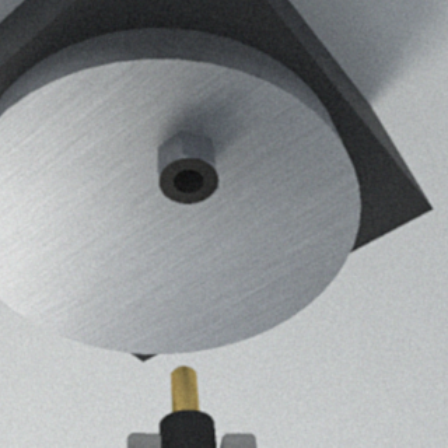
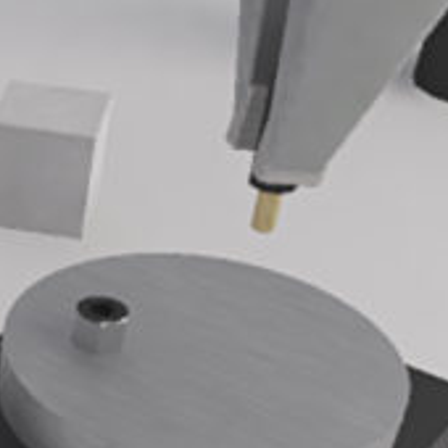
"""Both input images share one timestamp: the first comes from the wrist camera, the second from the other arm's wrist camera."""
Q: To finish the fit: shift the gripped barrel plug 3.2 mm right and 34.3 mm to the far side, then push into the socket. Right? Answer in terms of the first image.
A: No. That move goes the wrong way. Shift the gripped barrel plug 3.2 mm right and 34.3 mm to the near side. Then slide it straight in.
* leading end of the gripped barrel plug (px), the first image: [183, 371]
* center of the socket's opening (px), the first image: [188, 181]
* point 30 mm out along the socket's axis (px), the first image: [197, 305]
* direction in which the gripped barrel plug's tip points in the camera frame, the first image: [-0.02, -0.54, 0.84]
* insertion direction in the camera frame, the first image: [-0.01, -0.54, 0.84]
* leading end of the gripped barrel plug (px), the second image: [262, 229]
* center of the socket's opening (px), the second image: [102, 309]
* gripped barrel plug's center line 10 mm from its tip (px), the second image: [271, 188]
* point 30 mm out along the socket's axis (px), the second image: [121, 190]
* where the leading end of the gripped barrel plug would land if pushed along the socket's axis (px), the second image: [243, 304]
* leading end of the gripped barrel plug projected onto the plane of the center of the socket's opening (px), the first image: [180, 293]
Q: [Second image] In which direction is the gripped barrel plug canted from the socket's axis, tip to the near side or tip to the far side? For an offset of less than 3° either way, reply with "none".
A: none
